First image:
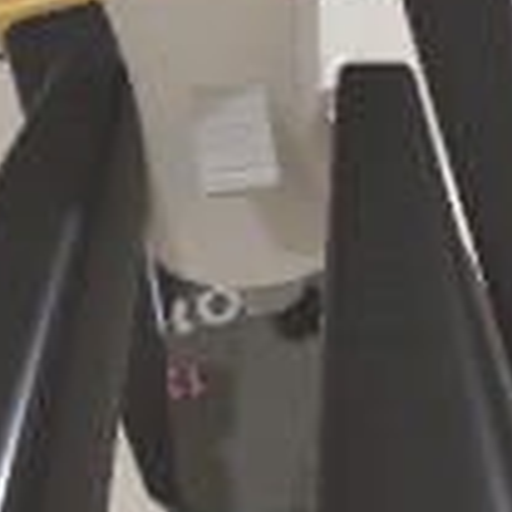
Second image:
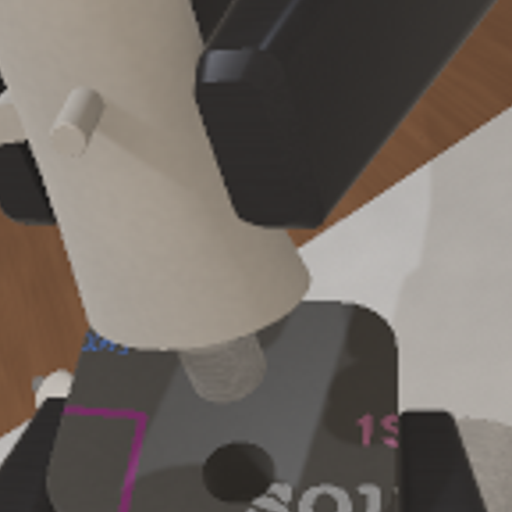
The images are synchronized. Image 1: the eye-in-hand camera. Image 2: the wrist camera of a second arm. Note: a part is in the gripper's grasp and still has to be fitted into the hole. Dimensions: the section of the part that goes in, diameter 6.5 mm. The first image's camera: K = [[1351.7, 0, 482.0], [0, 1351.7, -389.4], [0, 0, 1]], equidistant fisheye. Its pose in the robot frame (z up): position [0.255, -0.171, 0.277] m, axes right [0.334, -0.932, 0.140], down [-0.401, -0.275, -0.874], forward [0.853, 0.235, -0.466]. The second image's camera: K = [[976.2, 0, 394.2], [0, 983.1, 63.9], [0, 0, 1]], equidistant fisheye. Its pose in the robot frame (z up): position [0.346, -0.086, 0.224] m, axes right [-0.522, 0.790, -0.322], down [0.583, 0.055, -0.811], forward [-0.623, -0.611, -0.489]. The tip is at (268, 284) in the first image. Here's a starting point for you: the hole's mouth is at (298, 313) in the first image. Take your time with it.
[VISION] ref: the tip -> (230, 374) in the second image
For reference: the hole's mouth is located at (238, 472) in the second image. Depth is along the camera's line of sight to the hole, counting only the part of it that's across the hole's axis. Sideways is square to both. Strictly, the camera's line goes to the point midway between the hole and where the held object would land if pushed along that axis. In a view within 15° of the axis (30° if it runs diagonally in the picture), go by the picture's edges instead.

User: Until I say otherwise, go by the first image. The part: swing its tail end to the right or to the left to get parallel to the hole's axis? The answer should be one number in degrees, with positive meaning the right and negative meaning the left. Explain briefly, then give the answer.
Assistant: Tip at (268, 284)
30 mm back along its center line: (228, 81)
If it were straight, that would be at (153, 77)
The difference has a component of 63.7 px to the right
At about 13.01 px/mm, that's 63.7 / 13.01 = 4.9 mm
Its tail end leans asin(4.9 / 30) = 9° that way, so its tip points to the left
=> -9
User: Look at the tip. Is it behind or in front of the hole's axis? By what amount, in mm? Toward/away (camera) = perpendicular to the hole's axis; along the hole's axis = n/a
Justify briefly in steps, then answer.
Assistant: The first image: tip at (268, 284), hole at (298, 313)
The second image: tip at (230, 374), hole at (238, 472)
Let g be the gap along the axis, d the offset away from the first image's camera, and s the offset to the right in the first image
s ≈ -1.1 mm
In the first image it looks 3.7 mm out along the axis: 0.58 g + 0.82 d + 0.01 s = 3.7
In the second image it looks 8.2 mm out along the axis: 0.55 g - 0.84 d - 0.01 s = 8.2
Solving: g = 10.5 mm, d = -2.9 mm
=> 2.9 mm in front
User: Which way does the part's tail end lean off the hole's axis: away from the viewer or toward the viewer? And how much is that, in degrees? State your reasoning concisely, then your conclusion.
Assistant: Tip at (268, 284)
30 mm back along its center line: (228, 81)
If it were straight, that would be at (153, 77)
The difference has a component of 31.7 px toward the viewer
At about 9.19 px/mm, that's 31.7 / 9.19 = 3.4 mm
Its tail end leans asin(3.4 / 30) = 7° that way, so its tip points away from the viewer
=> 7 degrees toward
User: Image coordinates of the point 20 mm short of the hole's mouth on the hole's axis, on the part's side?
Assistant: (234, 199)
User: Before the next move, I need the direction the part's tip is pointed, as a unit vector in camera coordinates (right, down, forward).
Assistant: [-0.01, 0.86, 0.51]
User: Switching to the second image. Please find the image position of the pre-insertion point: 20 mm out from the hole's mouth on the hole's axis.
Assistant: (208, 328)
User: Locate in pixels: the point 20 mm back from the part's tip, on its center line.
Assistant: (150, 187)
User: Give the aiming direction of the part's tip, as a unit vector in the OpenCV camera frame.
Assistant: [0.19, 0.85, 0.49]
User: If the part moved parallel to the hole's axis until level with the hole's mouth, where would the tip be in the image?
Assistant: (244, 444)
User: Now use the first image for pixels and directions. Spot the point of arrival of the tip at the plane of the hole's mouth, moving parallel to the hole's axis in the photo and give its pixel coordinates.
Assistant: (301, 339)
